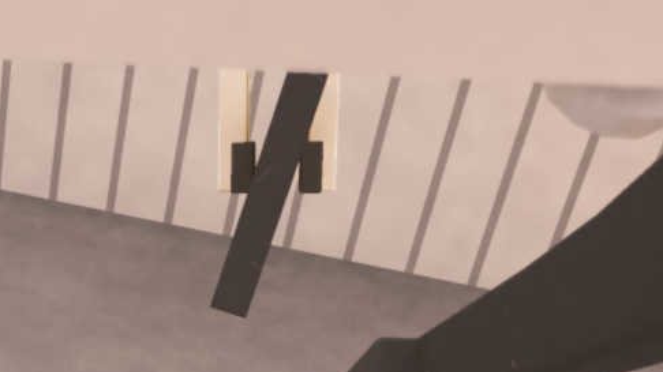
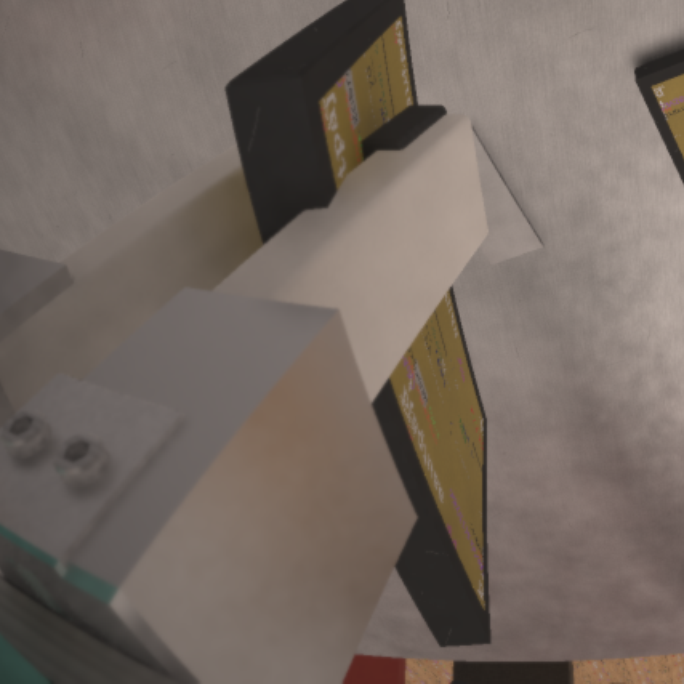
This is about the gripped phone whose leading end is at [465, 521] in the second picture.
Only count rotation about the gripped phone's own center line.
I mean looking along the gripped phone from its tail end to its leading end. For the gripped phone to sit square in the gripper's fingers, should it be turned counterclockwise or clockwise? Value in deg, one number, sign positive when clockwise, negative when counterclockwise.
17
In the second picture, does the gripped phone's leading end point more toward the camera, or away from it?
away
